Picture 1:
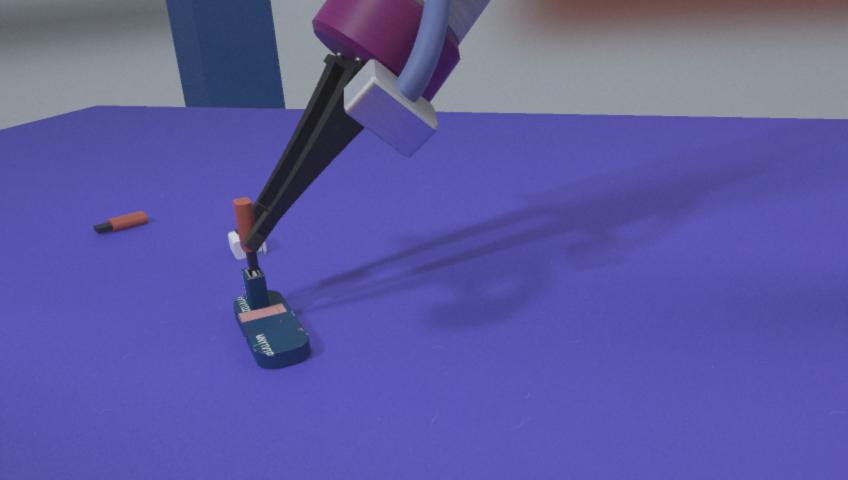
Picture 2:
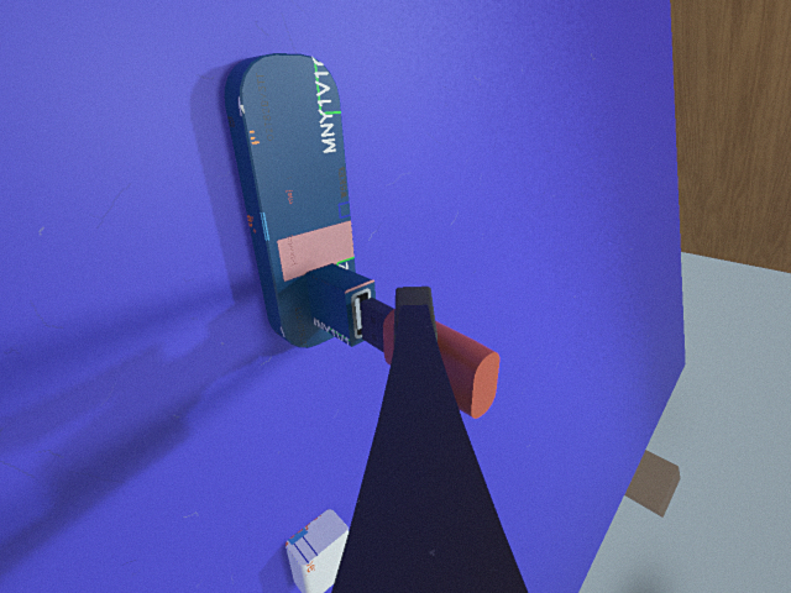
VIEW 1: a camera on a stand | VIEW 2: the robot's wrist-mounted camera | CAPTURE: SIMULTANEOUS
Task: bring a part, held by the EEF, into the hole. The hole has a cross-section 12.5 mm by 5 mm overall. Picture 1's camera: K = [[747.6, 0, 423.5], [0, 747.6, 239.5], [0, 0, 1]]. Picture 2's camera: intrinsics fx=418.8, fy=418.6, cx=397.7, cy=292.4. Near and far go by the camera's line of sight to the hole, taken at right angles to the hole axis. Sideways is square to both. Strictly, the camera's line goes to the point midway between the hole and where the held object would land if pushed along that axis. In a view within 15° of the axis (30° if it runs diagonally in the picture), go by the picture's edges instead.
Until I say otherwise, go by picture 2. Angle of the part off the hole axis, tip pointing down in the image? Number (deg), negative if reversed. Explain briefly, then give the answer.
Tip at [366, 318]
30 mm back along its center line: [449, 365]
If it were straight, that would be at [449, 361]
The difference has a component of 3.8 px down in the image
At about 4.37 px/mm, that's 3.8 / 4.37 = 0.9 mm
Its back end leans asin(0.9 / 30) = 2° that way, so its tip points up in the image
Answer: -2

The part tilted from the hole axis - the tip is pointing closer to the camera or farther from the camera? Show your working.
If it were straight, the part would be seen about 45° from end-on
It's seen about 47° from end-on
Its back end leans 47 - 45 = 2° farther from the camera, so its tip points closer to the camera
Answer: Closer

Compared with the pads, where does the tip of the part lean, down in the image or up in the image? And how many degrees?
Up, 2 degrees

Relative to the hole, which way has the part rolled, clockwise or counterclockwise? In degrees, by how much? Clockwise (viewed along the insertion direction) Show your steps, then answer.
Across its tip, its midline runs from [365, 299] to [367, 336]
Matched to the hole, that would run from [365, 299] to [367, 336]
So it's rolled about 0°
Answer: 0 degrees
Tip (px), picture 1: [253, 267]
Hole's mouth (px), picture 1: [253, 272]
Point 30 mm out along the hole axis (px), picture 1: [244, 223]
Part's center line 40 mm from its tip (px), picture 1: [242, 201]
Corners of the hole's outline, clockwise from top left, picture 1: [246, 269], [255, 267], [259, 275], [250, 277]
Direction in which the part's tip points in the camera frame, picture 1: [0.09, 0.94, 0.32]
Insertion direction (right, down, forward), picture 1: [0.07, 0.93, 0.35]
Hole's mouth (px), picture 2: [362, 313]
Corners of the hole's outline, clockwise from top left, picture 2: [353, 296], [367, 291], [370, 329], [357, 336]
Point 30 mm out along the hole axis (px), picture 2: [442, 355]
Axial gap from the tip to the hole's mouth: 2.8 mm
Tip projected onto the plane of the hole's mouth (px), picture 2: [360, 314]
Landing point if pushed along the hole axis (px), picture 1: [254, 272]

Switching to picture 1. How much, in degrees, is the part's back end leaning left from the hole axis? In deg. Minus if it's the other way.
0
